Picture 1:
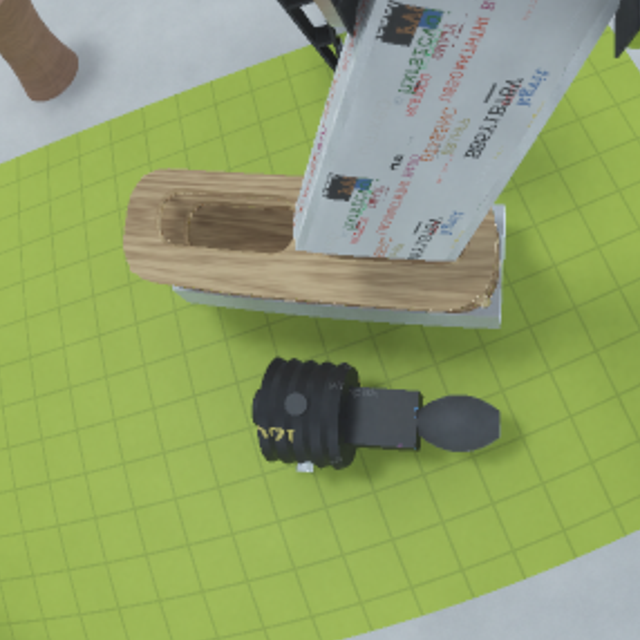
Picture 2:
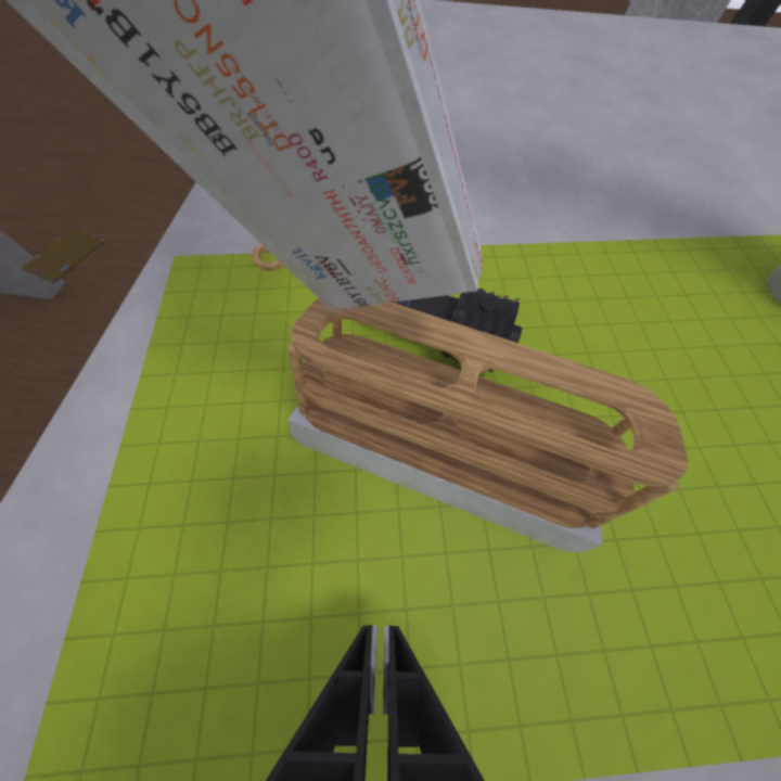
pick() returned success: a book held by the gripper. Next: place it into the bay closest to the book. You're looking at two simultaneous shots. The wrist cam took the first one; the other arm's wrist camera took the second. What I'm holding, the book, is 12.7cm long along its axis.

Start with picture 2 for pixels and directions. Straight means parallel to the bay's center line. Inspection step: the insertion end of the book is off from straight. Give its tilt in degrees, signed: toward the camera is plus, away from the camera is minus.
-22°
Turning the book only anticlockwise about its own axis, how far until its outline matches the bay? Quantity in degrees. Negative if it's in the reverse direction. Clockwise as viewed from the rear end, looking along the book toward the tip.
-8
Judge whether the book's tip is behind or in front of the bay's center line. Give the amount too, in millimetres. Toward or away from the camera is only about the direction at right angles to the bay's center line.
5 mm behind
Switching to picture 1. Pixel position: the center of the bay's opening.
x=386, y=232
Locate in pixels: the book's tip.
x=374, y=235
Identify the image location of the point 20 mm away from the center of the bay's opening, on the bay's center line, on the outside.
x=375, y=225
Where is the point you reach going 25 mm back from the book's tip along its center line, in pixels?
x=393, y=195
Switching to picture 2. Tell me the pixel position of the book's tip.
x=400, y=281
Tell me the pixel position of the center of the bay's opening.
x=390, y=346
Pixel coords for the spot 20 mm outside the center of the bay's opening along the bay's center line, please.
x=396, y=306
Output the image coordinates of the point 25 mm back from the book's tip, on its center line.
x=367, y=228
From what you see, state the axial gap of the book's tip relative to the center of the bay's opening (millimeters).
27
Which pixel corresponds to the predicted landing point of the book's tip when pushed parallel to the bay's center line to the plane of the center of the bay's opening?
x=391, y=338
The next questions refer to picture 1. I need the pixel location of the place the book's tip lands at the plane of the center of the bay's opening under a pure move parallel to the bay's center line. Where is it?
x=389, y=245
